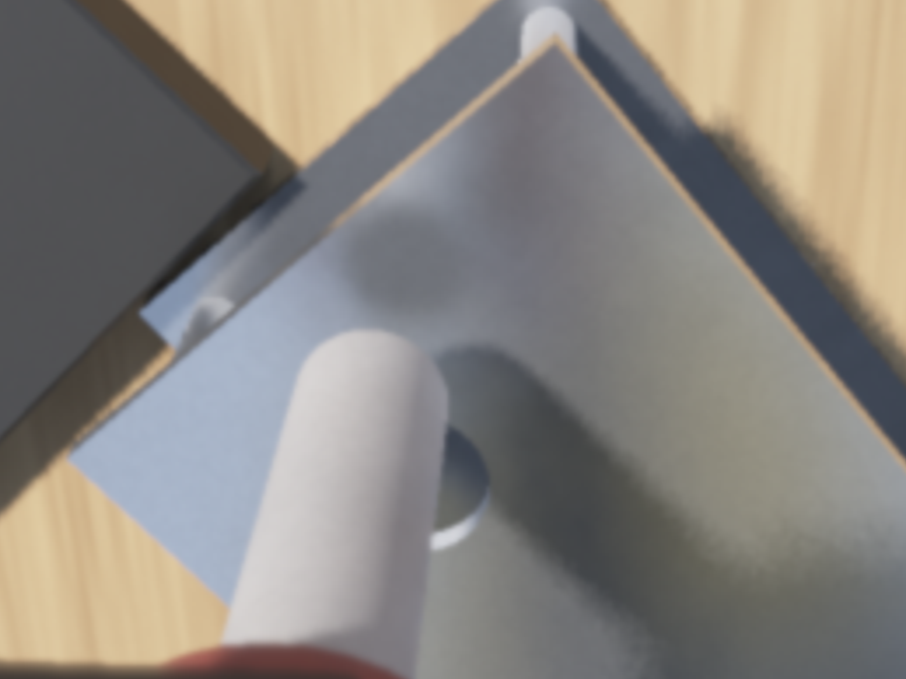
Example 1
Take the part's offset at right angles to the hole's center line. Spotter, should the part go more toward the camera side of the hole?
No
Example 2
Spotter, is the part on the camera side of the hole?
Yes
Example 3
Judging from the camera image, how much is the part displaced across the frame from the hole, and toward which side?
4.5 mm toward the left
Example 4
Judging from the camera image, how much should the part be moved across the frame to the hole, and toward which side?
4.5 mm toward the right
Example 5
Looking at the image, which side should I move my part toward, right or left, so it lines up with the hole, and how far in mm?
Right, 4.5 mm
